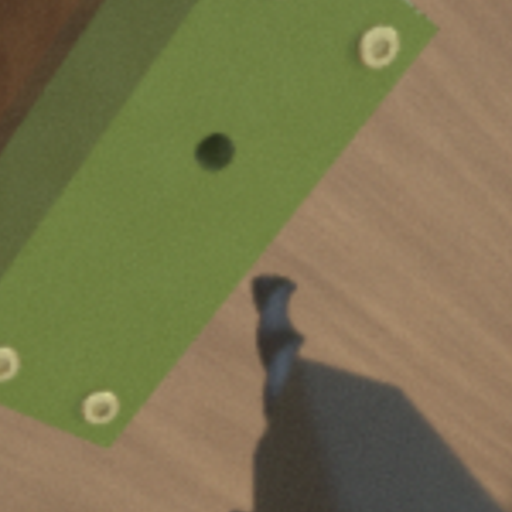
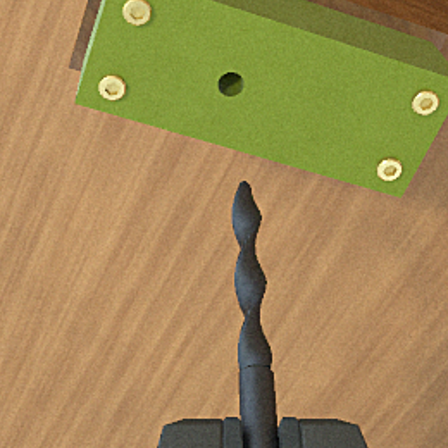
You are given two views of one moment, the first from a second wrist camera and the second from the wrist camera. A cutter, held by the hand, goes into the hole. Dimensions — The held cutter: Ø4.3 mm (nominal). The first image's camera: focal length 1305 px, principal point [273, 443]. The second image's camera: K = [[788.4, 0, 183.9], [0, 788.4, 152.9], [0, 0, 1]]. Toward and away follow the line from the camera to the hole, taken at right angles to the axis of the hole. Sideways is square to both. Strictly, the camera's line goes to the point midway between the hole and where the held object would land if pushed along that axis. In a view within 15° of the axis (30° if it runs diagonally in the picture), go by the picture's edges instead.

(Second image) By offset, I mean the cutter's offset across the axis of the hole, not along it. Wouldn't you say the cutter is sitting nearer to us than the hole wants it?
No
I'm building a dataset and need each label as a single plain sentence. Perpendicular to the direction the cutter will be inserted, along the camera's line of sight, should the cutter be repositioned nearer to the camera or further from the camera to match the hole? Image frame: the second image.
It should be repositioned nearer to the camera.
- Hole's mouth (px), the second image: [230, 84]
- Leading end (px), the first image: [273, 284]
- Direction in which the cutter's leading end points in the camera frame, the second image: [0.01, -0.73, 0.68]
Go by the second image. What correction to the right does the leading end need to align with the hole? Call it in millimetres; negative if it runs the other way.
1
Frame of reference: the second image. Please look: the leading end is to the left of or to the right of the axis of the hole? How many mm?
Left, 1 mm
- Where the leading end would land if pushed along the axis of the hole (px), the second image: [229, 103]
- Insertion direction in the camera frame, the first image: [-0.33, -0.61, 0.72]
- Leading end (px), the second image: [245, 190]
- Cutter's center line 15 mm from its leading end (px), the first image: [283, 359]
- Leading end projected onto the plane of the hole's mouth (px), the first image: [185, 144]
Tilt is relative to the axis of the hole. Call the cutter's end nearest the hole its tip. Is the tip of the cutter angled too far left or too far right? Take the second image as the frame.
Too far right
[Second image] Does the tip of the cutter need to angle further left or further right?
Further left
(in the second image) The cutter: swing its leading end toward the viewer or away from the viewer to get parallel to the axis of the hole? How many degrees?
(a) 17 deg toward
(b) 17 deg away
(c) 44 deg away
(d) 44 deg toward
b
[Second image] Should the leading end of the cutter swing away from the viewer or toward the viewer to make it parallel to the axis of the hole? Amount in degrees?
Away, 17 deg
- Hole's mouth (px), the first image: [214, 152]
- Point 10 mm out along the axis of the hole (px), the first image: [242, 194]
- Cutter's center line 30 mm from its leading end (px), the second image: [256, 379]
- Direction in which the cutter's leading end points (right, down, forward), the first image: [-0.05, -0.53, 0.85]
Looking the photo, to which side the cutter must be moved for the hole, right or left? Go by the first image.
Right
